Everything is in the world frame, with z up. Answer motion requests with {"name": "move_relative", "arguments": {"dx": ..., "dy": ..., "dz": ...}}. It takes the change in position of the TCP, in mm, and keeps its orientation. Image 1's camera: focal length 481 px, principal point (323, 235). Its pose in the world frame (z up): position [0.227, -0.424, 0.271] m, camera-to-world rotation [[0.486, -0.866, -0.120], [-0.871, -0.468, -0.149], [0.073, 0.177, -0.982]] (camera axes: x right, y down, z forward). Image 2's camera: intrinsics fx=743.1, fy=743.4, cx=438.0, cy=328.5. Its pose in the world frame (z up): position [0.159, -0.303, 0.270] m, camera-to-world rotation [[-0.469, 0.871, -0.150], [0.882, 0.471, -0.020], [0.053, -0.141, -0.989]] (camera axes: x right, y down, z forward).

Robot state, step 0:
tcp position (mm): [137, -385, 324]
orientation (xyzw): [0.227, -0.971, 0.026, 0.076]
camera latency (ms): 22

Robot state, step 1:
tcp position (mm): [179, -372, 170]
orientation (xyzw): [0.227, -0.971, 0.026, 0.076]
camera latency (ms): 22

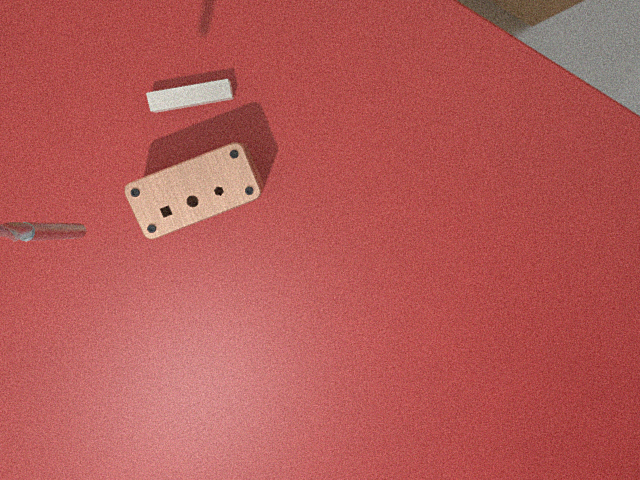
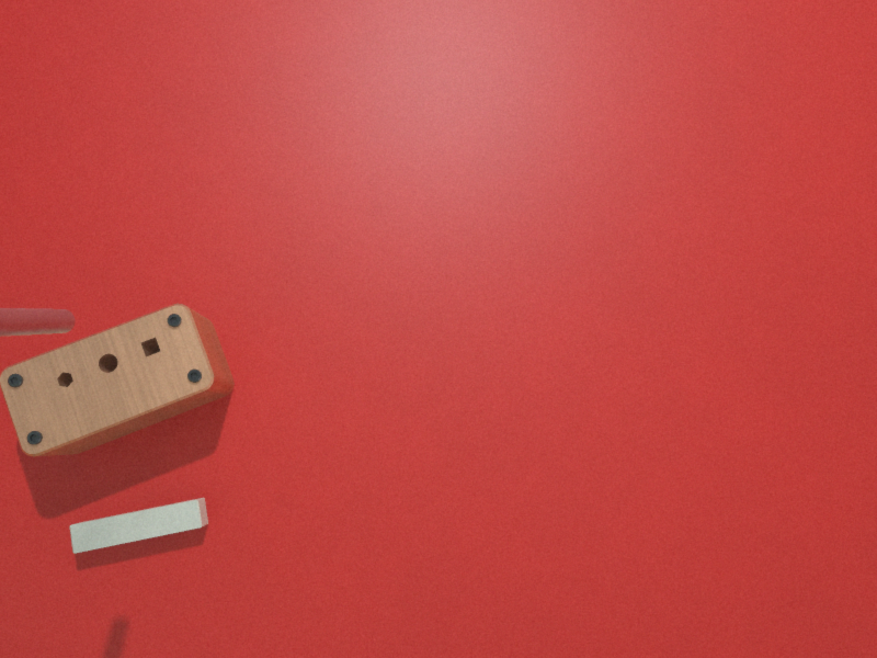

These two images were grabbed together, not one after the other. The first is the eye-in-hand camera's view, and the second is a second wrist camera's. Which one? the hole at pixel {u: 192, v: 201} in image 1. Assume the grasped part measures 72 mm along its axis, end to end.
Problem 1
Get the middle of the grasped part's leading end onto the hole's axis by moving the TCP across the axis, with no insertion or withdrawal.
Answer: {"name": "move_relative", "arguments": {"dx": 11, "dy": -18, "dz": 0}}
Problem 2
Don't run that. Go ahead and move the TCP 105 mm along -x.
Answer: {"name": "move_relative", "arguments": {"dx": -105, "dy": 0, "dz": 0}}
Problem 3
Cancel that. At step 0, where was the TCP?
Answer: [137, -385, 324]
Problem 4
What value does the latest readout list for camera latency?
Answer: 22 ms
